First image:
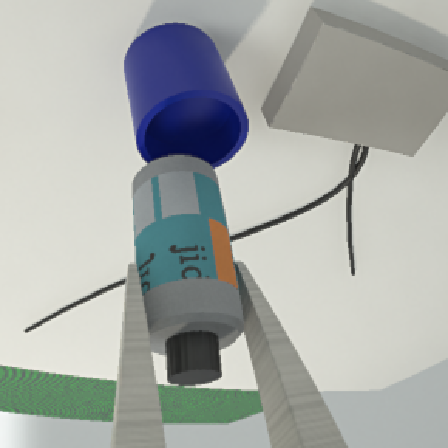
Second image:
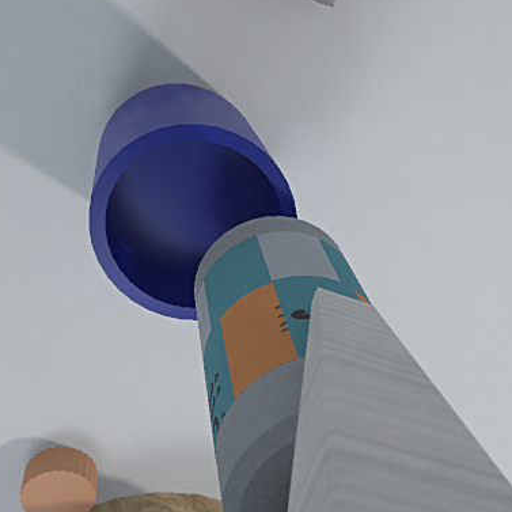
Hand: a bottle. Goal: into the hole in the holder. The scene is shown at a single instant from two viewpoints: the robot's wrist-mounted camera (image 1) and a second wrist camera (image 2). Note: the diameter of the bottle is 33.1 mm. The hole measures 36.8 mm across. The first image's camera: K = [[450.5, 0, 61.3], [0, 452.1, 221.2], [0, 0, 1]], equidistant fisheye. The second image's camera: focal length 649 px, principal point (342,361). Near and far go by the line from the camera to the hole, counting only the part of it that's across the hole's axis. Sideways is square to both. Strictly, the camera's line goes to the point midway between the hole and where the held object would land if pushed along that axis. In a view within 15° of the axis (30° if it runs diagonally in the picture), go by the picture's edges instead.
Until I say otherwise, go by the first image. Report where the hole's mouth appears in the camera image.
(193,136)

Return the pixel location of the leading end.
(174,182)

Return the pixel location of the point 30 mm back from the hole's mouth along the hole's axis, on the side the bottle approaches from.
(210,199)

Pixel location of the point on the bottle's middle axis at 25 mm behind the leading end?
(181,236)

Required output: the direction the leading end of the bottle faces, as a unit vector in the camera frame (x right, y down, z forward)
[0.05, -0.80, 0.59]

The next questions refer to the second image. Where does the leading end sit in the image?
(272,285)

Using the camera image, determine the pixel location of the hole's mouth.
(197,230)

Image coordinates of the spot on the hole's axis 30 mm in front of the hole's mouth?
(212,291)

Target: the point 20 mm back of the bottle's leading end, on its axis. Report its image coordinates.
(288,334)

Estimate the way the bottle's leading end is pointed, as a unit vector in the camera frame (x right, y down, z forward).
[-0.24, -0.56, 0.79]

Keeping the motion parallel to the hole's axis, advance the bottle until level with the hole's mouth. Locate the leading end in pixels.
(266,271)

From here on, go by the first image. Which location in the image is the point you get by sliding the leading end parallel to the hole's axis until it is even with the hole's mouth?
(171,167)

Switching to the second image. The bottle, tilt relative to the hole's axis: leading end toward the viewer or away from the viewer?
toward

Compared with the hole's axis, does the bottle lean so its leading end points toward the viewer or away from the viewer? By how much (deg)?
2 degrees toward

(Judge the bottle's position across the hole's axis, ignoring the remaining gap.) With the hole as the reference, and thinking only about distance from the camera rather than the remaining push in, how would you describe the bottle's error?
Further from the camera than the target

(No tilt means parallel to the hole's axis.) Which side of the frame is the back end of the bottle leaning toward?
Left

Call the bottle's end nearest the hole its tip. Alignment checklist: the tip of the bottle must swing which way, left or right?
left

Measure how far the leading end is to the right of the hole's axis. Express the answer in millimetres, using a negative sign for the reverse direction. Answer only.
+11.2

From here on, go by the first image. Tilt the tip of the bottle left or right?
Left
